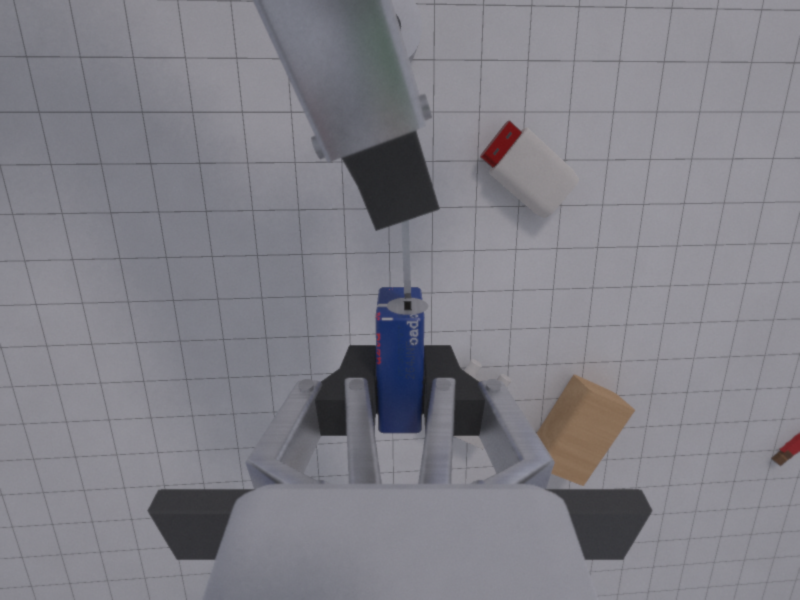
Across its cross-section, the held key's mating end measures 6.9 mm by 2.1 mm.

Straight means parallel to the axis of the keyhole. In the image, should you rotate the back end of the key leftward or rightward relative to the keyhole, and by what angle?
Rightward, 2°
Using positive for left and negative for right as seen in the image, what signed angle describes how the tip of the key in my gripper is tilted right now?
-2°
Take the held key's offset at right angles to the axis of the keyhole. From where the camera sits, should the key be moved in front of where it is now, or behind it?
in front
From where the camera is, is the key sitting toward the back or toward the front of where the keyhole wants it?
back
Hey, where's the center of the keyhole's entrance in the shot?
x=407, y=305
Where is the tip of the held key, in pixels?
x=407, y=297
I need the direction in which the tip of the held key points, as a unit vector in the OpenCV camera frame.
[0.04, 0.90, 0.44]
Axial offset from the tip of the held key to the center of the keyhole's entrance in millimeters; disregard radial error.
2.3 mm
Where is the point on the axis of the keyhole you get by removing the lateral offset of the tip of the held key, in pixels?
x=407, y=298
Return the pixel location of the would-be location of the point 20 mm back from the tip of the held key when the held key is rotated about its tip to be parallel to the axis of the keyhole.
x=408, y=234
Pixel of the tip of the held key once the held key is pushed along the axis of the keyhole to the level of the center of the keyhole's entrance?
x=407, y=304
